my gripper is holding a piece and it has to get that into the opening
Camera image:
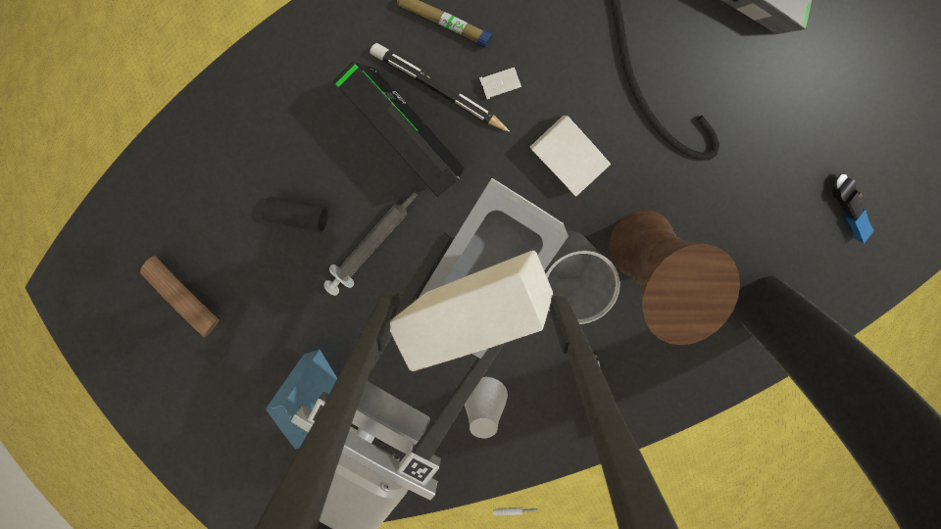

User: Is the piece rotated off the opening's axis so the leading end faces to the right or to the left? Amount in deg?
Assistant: Right, 9°
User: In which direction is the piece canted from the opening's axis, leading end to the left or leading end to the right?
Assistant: Right
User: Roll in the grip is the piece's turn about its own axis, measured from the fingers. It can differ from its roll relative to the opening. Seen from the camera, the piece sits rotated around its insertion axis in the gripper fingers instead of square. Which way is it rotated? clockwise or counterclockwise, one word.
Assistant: counterclockwise
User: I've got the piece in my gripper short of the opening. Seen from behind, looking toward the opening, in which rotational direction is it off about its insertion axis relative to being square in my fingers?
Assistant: Counter-clockwise
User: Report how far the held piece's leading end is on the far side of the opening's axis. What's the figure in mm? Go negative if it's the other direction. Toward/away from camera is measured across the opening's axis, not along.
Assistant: +1.1
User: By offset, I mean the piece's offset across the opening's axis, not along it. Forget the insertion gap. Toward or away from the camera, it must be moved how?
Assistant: Toward the camera
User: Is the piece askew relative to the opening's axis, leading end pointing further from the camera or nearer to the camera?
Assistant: Further
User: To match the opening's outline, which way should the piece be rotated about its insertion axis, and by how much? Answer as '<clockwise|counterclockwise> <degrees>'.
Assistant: counterclockwise 33
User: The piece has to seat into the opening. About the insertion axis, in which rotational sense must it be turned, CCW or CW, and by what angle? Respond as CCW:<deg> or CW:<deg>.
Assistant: CCW:33
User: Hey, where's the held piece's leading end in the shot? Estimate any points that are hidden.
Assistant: (487, 294)
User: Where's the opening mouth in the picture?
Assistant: (484, 278)
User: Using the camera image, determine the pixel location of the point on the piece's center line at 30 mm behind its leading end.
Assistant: (464, 321)
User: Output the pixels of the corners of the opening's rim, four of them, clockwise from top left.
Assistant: (492, 205), (548, 240), (476, 342), (425, 312)
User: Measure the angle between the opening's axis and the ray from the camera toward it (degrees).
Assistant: 21°
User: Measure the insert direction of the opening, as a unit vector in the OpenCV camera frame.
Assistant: [0.12, -0.31, 0.94]
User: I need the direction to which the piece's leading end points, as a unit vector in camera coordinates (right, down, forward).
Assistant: [0.26, -0.22, 0.94]
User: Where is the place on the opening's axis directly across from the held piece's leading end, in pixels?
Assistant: (480, 289)
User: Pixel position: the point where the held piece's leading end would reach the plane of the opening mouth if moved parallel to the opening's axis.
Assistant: (489, 282)
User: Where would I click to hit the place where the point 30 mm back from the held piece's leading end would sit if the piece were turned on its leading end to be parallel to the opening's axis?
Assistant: (478, 330)
